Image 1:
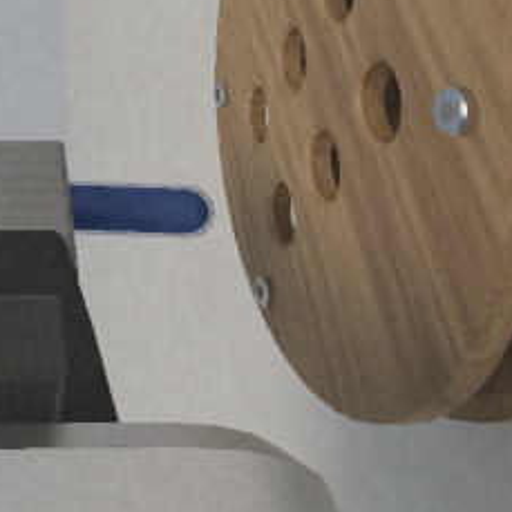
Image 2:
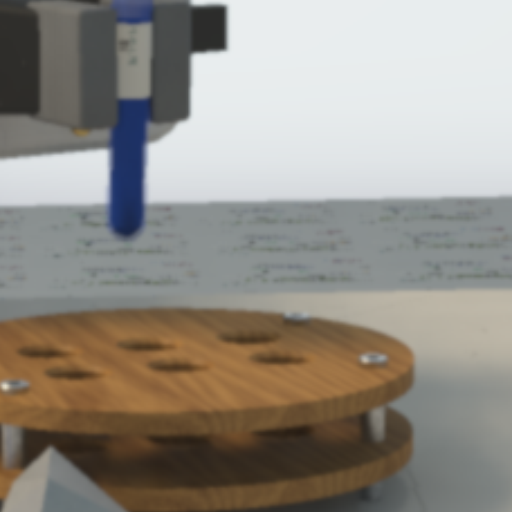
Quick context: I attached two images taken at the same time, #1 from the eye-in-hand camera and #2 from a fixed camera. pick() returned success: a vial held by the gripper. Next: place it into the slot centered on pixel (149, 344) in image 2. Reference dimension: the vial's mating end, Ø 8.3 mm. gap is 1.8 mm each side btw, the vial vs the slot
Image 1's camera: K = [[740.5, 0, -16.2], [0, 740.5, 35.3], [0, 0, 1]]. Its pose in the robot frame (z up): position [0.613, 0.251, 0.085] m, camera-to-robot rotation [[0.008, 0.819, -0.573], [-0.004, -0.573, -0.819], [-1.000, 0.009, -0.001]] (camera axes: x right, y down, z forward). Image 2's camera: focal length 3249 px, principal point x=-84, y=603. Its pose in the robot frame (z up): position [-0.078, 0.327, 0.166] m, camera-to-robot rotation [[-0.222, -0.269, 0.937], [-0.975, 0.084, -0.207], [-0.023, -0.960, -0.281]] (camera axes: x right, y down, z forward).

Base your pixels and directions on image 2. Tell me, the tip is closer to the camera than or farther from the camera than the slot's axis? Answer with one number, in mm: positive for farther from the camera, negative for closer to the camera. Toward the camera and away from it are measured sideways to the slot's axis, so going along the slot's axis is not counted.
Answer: +8

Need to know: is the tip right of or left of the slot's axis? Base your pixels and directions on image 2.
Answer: Left

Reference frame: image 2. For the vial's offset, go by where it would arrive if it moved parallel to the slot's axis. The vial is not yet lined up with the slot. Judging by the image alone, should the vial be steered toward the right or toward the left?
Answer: Toward the right

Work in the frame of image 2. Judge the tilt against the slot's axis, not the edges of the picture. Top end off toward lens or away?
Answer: toward

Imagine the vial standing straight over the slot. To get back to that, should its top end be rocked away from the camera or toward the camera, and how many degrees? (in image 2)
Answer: Away from the camera, 3 degrees.

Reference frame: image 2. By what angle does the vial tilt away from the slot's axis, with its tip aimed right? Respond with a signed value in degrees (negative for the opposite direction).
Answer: -2

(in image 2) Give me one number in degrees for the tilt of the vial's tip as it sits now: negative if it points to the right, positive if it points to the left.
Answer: +2°

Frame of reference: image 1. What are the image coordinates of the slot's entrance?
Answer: x=320, y=165

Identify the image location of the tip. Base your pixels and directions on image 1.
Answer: x=213, y=212

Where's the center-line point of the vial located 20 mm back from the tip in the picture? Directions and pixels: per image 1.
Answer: x=87, y=207

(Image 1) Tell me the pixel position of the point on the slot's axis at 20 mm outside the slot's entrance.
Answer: x=203, y=166

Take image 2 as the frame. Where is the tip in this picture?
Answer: x=125, y=240

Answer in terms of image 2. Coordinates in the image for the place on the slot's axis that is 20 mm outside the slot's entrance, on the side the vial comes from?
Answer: x=149, y=249

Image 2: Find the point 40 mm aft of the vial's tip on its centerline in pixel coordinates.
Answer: x=130, y=49

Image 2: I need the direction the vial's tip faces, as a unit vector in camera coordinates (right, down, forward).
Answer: [-0.01, 0.94, 0.33]

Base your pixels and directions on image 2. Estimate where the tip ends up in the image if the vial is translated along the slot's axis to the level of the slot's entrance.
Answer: x=126, y=336

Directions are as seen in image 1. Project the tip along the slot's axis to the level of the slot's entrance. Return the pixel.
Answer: x=341, y=211

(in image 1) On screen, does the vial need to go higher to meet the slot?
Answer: Yes

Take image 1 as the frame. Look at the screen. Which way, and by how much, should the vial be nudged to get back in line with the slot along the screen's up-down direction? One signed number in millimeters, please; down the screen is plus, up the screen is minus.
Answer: -7 mm
